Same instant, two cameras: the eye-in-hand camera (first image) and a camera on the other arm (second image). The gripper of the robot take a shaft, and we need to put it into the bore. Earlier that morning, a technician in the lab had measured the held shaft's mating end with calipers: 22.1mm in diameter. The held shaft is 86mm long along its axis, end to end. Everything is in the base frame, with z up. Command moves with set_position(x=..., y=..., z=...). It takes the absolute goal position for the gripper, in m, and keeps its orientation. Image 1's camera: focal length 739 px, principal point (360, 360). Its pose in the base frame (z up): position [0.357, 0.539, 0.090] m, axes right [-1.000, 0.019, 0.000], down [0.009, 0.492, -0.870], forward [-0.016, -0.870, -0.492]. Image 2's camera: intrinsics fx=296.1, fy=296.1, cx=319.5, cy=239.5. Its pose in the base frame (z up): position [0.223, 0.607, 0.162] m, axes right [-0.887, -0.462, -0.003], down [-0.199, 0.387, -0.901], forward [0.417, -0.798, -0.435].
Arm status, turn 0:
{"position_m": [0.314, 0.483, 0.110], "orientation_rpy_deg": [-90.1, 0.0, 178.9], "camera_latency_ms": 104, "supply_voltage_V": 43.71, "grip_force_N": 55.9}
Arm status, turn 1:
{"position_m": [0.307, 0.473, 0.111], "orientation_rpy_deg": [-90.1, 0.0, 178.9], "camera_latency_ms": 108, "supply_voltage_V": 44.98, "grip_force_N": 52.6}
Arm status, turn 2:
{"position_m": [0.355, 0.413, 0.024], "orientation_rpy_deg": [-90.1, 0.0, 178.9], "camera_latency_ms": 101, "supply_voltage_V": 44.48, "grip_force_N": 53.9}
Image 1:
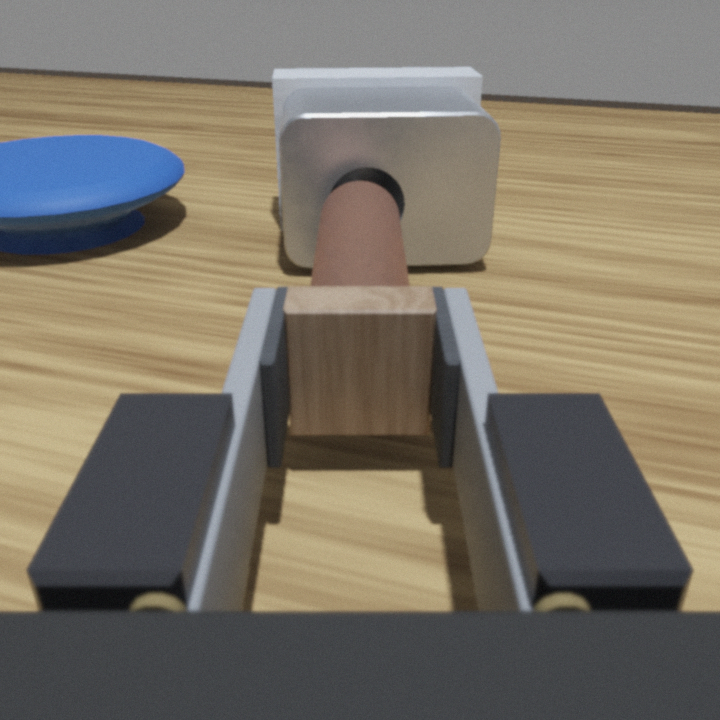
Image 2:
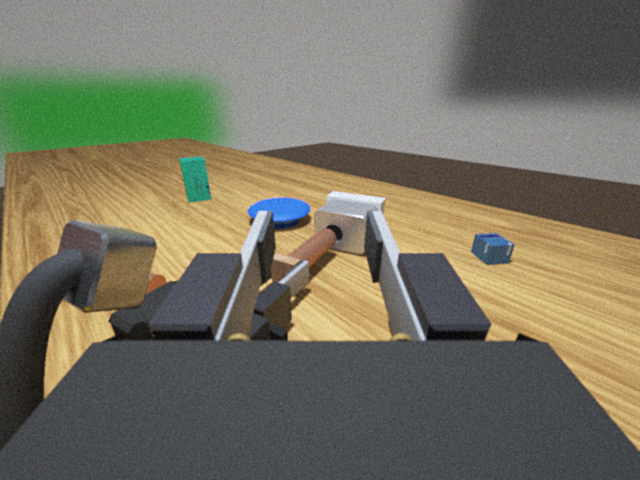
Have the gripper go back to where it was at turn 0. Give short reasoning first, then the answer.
Now at [0.355, 0.413, 0.024]
Move by [-0.041, 0.070, 0.086]
x: 0.355 - 0.041 = 0.314
y: 0.413 + 0.070 = 0.483
z: 0.024 + 0.086 = 0.110
Answer: set_position(x=0.314, y=0.483, z=0.110)
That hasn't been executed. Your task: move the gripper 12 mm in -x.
set_position(x=0.343, y=0.413, z=0.024)
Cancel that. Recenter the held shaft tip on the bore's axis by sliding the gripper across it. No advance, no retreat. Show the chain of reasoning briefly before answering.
Now at [0.355, 0.413, 0.024]
Move by [-0.003, 0.000, 0.000]
x: 0.355 - 0.003 = 0.352
y: 0.413 + 0.000 = 0.413
z: 0.024 + 0.000 = 0.024
Answer: set_position(x=0.352, y=0.413, z=0.024)
